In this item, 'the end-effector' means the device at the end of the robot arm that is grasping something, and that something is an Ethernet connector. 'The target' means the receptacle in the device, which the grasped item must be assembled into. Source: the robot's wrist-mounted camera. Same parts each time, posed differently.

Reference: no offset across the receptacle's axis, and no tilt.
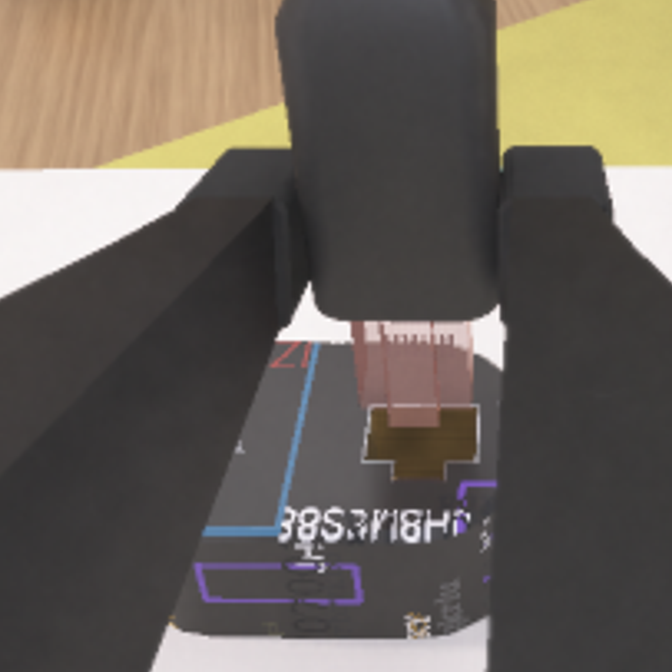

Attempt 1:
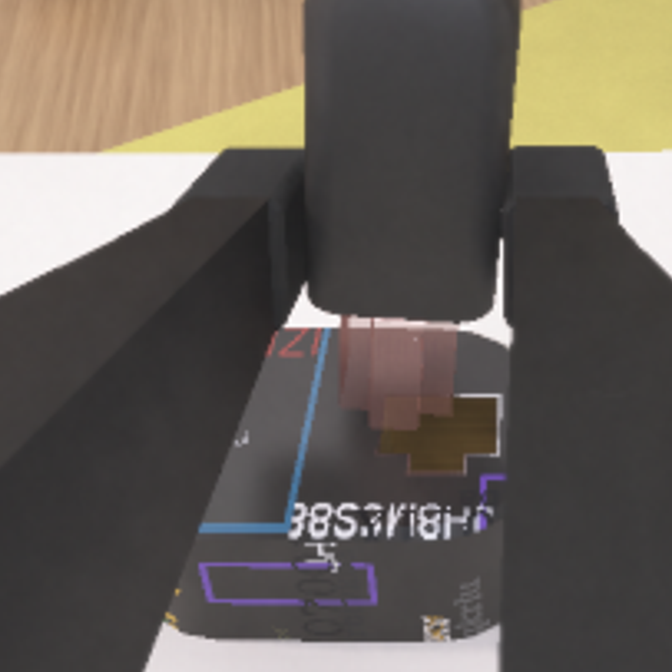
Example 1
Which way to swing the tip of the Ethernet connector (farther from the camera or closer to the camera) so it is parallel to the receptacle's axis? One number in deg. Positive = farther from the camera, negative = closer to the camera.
2
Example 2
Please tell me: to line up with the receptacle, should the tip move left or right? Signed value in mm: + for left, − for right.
-4
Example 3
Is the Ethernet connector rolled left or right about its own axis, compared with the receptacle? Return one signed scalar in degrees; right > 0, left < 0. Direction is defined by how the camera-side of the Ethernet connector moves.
0
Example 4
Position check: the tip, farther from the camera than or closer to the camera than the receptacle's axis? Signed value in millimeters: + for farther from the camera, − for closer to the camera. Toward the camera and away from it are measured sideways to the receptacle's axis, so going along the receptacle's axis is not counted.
4
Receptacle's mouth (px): [440, 424]

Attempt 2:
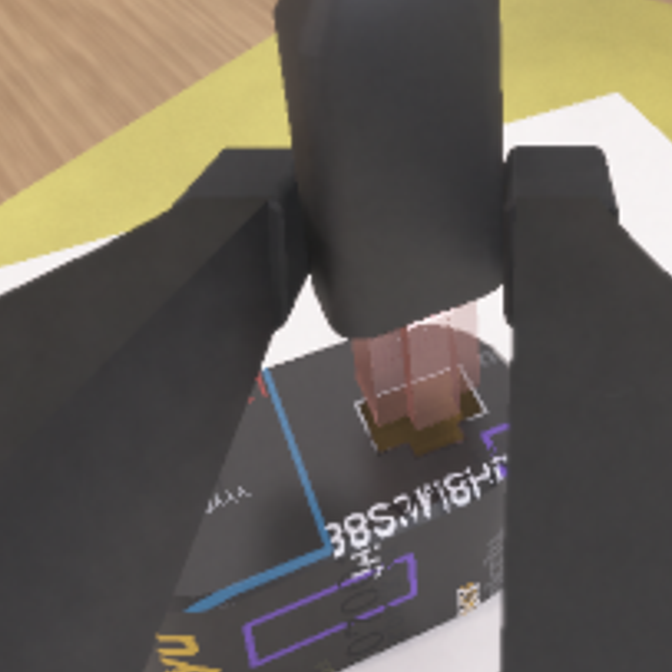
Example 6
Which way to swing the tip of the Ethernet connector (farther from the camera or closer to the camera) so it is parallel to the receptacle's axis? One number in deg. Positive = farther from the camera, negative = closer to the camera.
-2
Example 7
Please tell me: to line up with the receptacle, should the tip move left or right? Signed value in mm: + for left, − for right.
0
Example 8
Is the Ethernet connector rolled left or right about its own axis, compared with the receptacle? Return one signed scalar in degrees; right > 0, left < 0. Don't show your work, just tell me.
1
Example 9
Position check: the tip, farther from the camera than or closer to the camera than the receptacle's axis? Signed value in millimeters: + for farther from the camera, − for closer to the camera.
0
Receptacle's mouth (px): [420, 408]

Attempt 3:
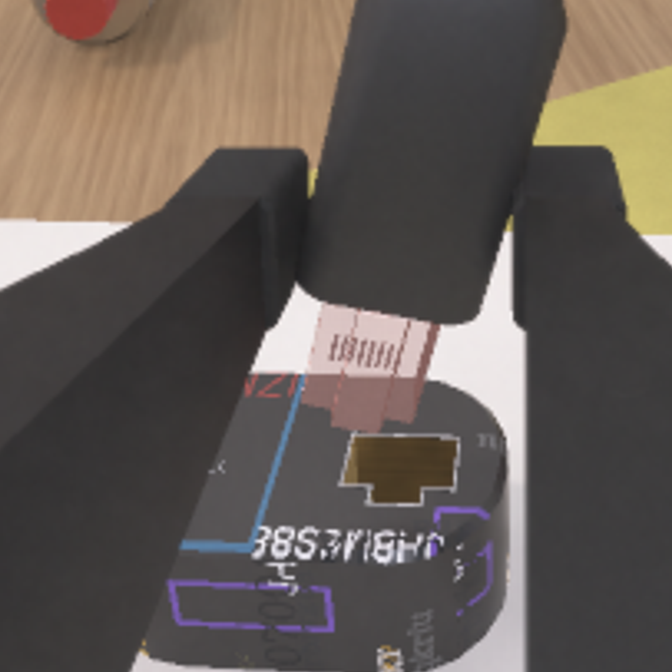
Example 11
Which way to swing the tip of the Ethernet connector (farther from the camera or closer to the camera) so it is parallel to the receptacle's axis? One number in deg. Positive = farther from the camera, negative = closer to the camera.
-3
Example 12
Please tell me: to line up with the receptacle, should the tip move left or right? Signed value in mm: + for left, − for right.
-4
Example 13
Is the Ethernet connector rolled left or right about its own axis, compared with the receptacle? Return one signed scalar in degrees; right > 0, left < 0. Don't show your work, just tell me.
5
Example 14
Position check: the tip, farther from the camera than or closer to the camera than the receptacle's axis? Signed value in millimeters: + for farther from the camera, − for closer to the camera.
-2
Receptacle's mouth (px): [401, 461]
